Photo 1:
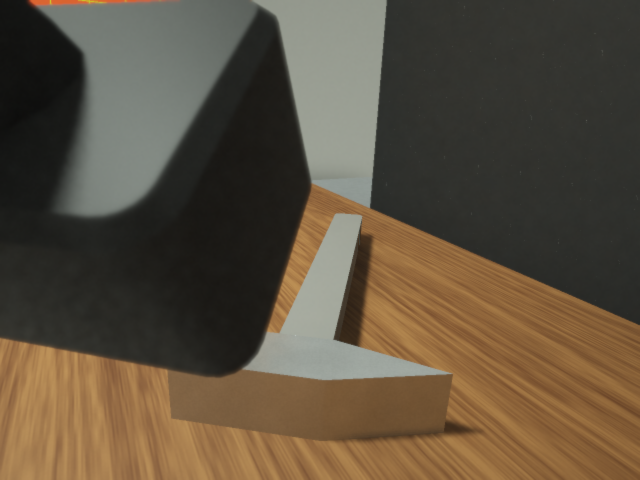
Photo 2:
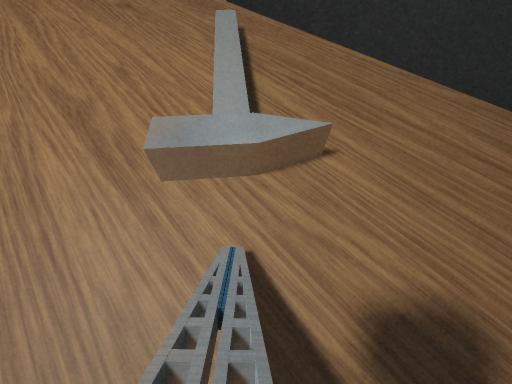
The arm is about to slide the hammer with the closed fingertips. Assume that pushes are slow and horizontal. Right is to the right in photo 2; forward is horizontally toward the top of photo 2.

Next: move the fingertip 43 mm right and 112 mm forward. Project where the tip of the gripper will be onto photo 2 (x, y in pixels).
(293, 123)

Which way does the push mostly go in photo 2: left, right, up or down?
up

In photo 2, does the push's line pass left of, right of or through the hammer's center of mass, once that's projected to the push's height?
Right of it

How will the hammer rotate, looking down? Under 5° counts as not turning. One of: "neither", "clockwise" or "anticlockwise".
anticlockwise

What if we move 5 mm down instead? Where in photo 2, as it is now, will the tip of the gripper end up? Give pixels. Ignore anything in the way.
(233, 258)

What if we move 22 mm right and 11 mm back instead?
(275, 277)

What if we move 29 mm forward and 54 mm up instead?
(228, 138)
